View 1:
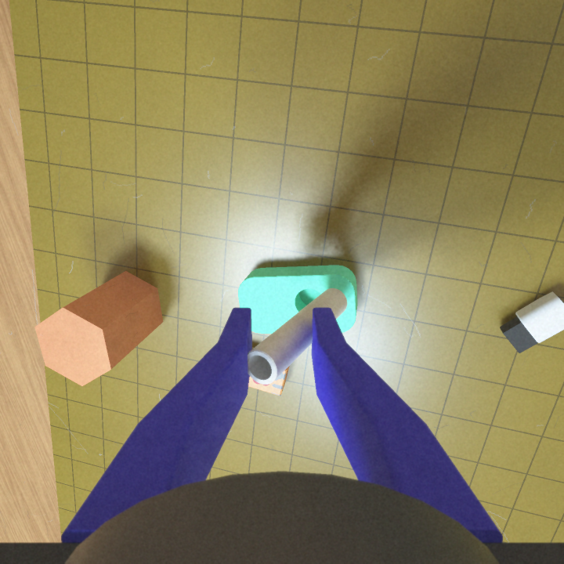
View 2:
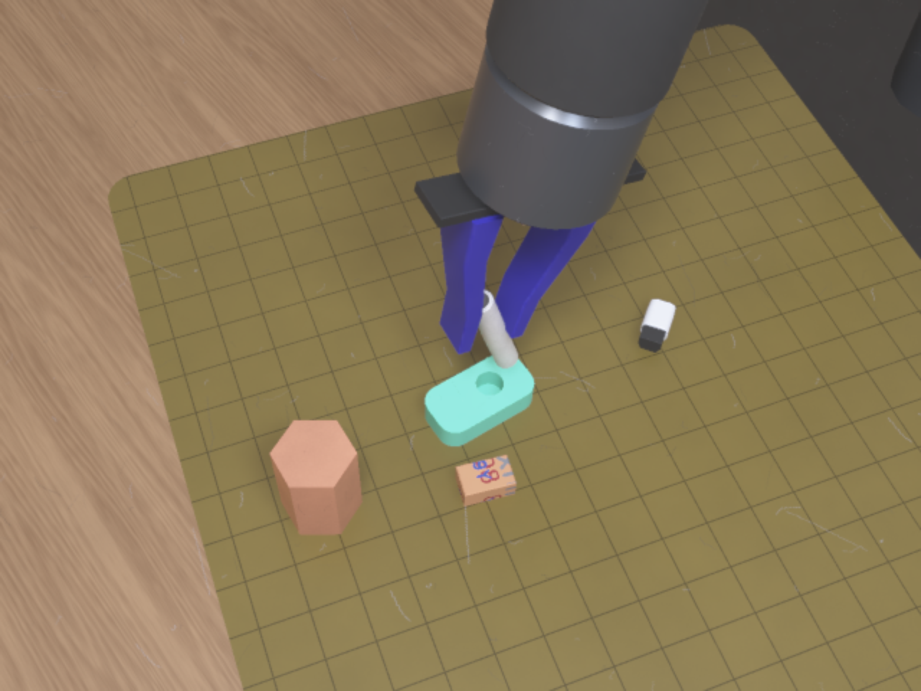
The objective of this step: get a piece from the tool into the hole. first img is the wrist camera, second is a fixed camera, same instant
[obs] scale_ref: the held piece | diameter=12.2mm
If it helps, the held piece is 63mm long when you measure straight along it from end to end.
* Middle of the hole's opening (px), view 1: [309, 303]
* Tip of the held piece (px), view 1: [334, 301]
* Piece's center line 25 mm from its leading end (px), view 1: [310, 322]
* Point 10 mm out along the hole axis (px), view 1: [306, 311]
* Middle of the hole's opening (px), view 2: [489, 383]
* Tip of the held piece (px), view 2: [506, 357]
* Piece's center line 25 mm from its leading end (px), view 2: [496, 336]
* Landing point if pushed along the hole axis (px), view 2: [505, 366]
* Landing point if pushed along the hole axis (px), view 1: [336, 294]
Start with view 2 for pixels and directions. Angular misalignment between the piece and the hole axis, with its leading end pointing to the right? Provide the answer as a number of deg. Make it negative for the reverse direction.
14
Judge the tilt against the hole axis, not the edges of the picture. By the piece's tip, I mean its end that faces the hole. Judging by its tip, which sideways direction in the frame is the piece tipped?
Right
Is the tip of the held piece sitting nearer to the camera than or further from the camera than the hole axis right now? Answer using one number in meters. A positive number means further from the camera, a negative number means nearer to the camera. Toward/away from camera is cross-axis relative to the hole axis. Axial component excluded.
0.0111
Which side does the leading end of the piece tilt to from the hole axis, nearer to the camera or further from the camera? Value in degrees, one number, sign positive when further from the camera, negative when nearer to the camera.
9
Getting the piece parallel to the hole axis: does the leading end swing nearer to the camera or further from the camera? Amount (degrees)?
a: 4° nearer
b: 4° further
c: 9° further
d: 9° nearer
d
